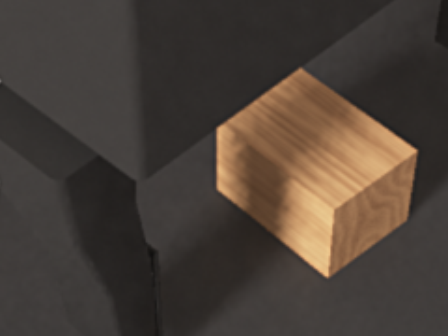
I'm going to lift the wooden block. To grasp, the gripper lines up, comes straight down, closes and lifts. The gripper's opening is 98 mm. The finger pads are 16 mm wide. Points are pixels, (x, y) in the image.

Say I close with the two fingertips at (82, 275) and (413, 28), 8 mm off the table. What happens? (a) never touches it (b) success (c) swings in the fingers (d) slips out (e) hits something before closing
b
